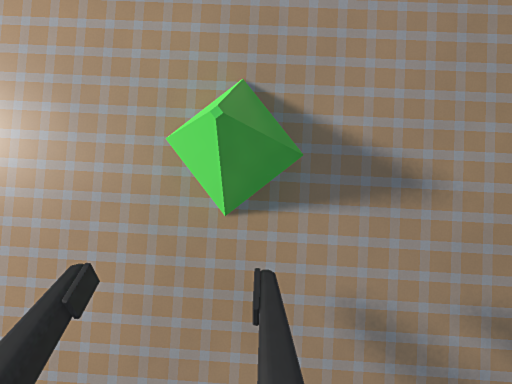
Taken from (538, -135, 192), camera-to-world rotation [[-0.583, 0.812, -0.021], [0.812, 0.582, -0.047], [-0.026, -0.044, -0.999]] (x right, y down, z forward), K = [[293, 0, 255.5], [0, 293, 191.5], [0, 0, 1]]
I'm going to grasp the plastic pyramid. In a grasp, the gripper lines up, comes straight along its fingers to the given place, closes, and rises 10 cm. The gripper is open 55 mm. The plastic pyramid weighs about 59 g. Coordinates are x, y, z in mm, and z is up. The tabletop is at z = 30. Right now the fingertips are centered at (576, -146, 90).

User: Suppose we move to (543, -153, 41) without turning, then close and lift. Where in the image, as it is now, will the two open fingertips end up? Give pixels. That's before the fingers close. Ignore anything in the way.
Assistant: (177, 190) and (284, 193)

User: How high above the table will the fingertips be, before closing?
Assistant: 11 mm

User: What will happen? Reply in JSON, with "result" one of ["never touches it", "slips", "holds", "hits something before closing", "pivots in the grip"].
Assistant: {"result": "slips"}
